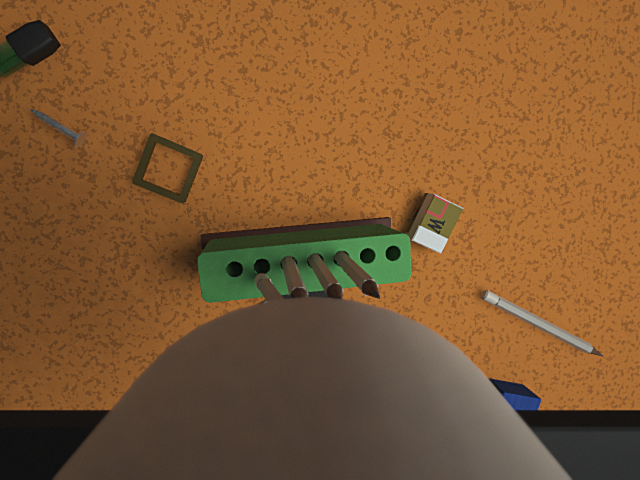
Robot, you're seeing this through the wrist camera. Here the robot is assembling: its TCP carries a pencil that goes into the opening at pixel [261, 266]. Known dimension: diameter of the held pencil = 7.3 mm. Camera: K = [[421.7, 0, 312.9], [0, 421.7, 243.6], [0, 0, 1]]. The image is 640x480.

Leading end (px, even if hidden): (261, 280)
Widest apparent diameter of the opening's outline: 16 px
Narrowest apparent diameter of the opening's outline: 16 px
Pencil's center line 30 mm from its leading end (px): (272, 296)
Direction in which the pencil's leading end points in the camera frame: [-0.28, -0.15, 0.95]
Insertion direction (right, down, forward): [-0.13, -0.17, 0.98]
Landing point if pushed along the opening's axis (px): (261, 276)

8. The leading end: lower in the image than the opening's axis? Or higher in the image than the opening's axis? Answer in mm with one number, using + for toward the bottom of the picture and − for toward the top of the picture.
5.2

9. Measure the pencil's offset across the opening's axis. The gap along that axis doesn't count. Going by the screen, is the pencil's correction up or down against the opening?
The correction is up on the screen.

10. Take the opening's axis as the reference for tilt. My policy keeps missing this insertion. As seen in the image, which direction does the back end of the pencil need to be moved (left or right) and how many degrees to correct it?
Left, 8.8 degrees

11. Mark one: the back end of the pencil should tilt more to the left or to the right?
left
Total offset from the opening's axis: 5.2 mm
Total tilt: 8.9 deg
